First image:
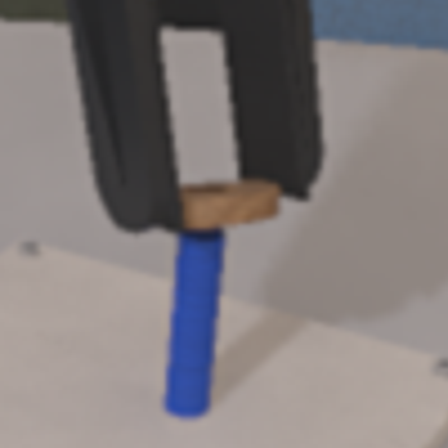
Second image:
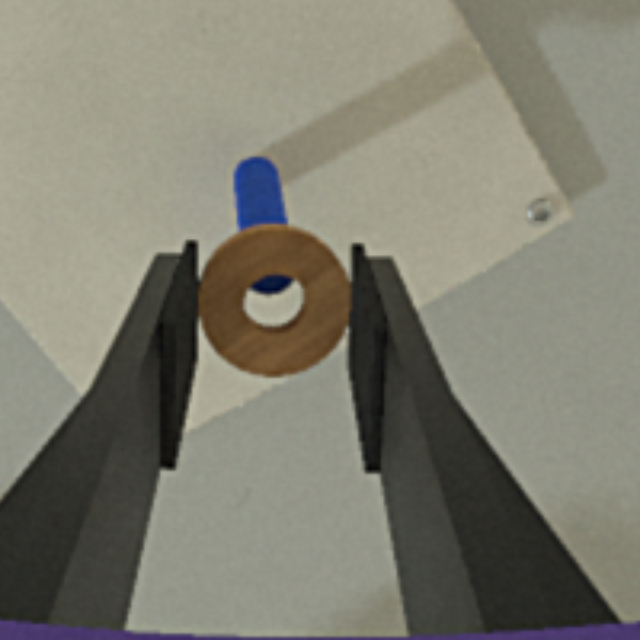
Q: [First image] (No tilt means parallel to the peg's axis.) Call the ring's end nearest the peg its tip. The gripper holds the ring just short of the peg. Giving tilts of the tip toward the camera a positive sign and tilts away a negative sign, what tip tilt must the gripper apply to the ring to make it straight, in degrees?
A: -15°

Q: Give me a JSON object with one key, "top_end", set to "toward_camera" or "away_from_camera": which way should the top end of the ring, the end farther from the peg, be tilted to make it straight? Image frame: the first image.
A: {"top_end": "toward_camera"}

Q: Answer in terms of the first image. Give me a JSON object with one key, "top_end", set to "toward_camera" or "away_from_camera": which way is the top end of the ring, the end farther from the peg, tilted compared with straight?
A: {"top_end": "away_from_camera"}

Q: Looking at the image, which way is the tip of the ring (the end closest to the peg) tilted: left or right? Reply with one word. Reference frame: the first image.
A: right

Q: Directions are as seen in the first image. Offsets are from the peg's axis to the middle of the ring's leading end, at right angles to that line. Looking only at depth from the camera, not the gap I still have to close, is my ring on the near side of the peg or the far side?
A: It's on the near side.

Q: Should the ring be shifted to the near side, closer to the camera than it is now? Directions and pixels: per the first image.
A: No

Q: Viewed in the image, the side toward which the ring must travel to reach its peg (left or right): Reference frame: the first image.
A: Left

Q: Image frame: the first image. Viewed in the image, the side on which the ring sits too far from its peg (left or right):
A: Right
